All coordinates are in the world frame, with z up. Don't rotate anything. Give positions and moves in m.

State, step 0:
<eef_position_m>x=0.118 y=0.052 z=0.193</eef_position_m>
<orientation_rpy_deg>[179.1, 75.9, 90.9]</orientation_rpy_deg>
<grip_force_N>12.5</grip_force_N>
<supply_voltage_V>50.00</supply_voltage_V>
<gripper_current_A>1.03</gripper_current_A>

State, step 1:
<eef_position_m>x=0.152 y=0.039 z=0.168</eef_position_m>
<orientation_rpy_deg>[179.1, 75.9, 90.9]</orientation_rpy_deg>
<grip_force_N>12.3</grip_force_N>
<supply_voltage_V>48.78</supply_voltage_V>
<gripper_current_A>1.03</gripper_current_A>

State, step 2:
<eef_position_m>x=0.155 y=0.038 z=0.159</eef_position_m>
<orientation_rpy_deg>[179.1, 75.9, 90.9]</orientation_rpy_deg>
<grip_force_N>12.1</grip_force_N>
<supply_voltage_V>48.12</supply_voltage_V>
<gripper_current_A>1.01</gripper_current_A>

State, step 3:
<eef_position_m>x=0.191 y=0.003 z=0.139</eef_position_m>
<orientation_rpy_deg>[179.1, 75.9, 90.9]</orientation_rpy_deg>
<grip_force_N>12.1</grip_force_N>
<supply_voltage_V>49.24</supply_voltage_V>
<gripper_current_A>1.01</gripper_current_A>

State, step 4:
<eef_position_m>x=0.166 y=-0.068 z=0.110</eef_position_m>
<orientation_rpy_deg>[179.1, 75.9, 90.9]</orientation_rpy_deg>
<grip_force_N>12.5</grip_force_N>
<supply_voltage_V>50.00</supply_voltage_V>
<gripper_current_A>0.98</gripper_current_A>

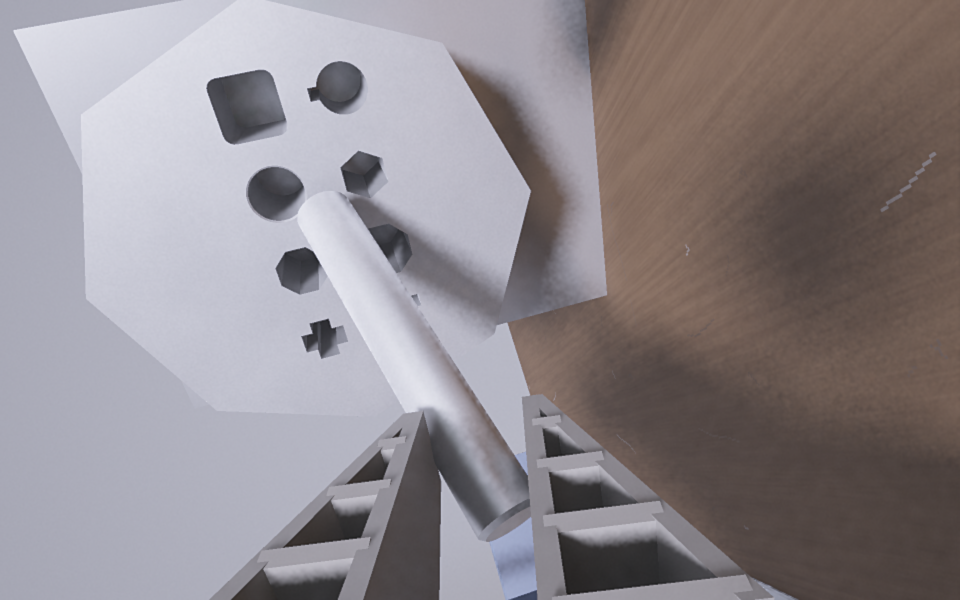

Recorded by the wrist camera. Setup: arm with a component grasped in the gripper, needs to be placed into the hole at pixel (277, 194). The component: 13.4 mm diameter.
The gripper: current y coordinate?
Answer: -0.068 m

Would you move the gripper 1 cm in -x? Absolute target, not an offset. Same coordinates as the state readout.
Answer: x=0.156 y=-0.068 z=0.110

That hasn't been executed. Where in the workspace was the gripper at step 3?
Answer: x=0.191 y=0.003 z=0.139
